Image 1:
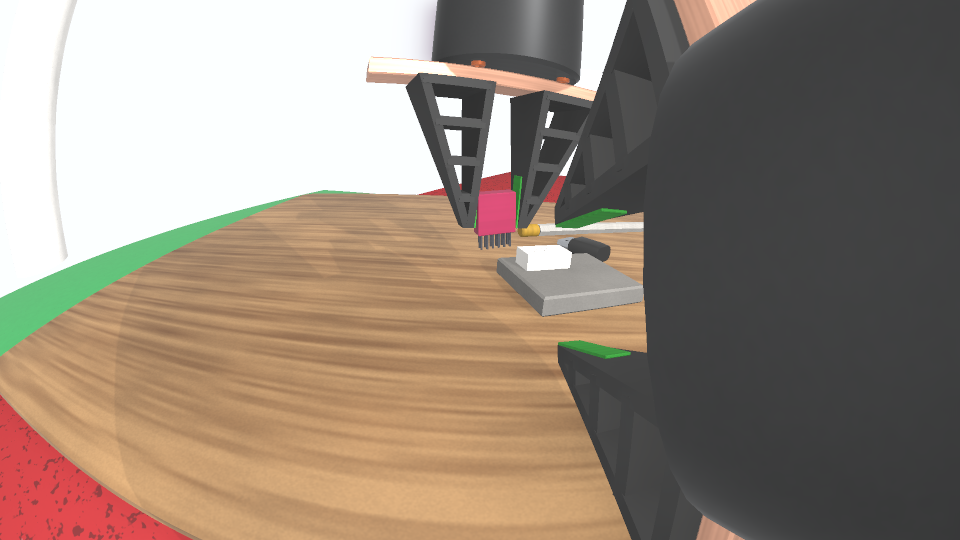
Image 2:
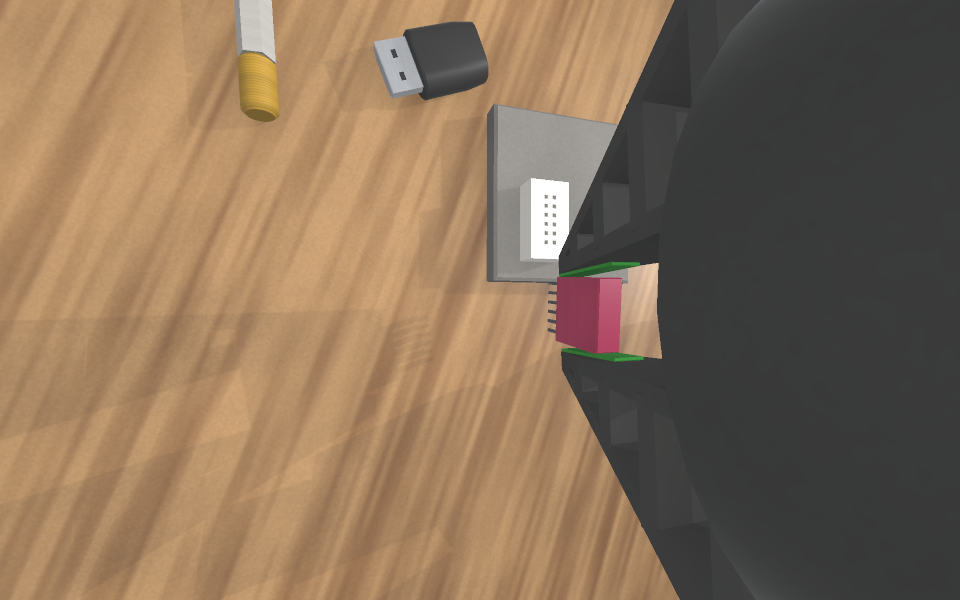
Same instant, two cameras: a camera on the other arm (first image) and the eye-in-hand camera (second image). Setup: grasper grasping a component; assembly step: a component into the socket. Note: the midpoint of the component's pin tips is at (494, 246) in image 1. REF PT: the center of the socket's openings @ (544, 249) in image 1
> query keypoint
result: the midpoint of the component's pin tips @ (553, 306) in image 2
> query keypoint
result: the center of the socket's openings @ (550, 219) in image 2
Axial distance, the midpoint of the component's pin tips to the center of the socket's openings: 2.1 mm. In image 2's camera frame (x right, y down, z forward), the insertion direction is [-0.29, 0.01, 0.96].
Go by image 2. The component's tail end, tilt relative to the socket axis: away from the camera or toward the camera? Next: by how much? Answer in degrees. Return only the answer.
1° away
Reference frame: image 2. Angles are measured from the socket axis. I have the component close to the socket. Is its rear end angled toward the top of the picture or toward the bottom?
Bottom
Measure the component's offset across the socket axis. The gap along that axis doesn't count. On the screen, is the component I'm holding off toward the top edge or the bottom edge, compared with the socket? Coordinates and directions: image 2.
bottom
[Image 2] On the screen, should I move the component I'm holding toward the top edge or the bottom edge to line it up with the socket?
top
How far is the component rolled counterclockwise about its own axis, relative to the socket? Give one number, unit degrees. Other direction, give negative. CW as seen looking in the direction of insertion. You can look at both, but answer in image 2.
1
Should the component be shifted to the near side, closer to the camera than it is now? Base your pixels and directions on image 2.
No
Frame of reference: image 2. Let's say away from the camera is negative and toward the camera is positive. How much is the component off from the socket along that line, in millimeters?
+5.9 mm
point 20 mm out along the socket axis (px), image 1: (549, 205)
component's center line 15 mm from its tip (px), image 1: (494, 212)
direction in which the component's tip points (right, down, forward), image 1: [0.01, 0.91, 0.41]
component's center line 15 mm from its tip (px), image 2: (585, 311)
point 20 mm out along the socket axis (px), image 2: (591, 200)
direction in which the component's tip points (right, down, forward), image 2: [-0.32, -0.07, 0.95]
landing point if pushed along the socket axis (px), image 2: (549, 306)
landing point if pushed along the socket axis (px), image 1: (494, 251)
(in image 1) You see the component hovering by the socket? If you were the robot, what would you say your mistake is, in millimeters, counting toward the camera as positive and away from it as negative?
+10.6 mm
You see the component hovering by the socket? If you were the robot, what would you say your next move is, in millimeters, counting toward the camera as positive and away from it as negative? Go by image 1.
-10.6 mm
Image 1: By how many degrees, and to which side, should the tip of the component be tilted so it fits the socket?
3° to the left
